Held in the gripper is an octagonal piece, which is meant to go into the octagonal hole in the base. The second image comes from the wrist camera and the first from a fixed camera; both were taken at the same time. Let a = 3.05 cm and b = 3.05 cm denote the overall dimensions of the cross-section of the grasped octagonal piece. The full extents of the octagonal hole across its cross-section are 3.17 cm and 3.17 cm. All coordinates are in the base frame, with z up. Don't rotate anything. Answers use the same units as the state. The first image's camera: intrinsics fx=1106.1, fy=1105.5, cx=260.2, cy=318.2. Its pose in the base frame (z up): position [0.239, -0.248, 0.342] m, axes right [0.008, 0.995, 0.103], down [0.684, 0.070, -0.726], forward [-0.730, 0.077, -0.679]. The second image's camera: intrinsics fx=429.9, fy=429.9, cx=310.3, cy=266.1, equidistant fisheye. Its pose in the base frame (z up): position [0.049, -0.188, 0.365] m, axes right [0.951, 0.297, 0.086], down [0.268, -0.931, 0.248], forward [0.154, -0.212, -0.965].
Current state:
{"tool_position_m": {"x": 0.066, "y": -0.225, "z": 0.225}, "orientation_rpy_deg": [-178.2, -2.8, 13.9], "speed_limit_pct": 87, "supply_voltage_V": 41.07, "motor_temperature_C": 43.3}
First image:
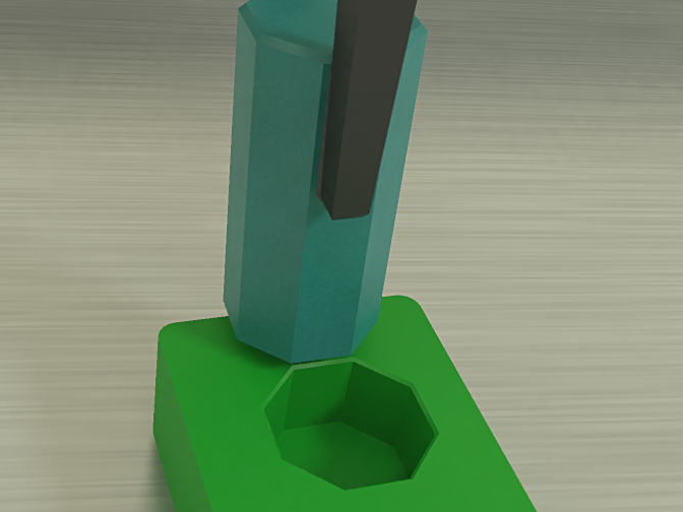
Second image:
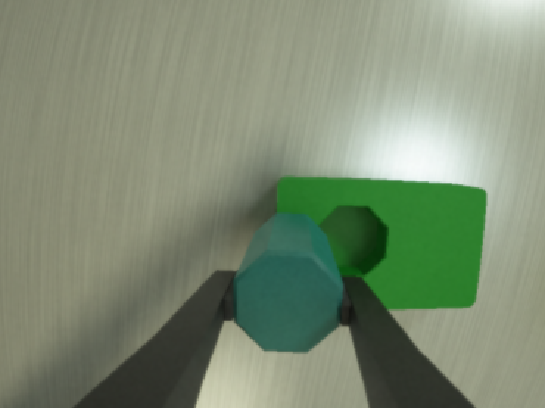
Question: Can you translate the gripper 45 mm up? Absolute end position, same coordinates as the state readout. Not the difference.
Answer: {"x": 0.066, "y": -0.225, "z": 0.270}
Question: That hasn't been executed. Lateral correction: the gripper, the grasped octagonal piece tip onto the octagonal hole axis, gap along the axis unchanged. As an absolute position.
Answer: {"x": 0.092, "y": -0.215, "z": 0.225}
